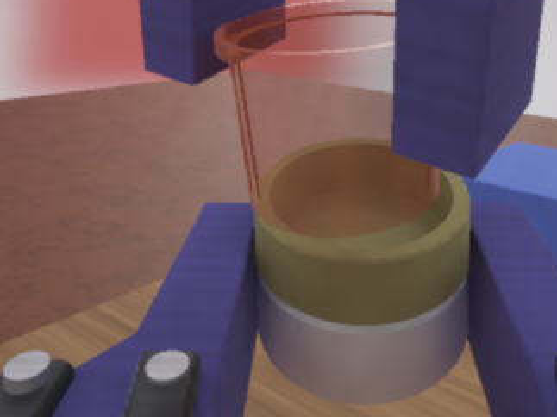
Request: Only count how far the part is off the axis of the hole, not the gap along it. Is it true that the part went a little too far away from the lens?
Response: No

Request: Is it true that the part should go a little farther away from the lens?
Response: Yes

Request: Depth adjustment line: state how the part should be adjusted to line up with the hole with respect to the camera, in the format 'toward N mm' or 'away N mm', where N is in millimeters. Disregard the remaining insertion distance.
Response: away 19.4 mm

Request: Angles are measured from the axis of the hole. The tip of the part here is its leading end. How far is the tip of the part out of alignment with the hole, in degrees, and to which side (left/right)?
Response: 4 degrees, right

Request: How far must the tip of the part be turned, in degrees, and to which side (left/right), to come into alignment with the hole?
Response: 4 degrees, left

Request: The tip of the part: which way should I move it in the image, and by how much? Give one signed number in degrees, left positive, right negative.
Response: 4°

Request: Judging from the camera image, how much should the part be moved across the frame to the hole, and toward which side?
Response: 2.5 mm toward the right

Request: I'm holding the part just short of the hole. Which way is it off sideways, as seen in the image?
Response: Left.

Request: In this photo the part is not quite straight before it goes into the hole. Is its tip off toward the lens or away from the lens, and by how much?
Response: Toward the lens, 6°
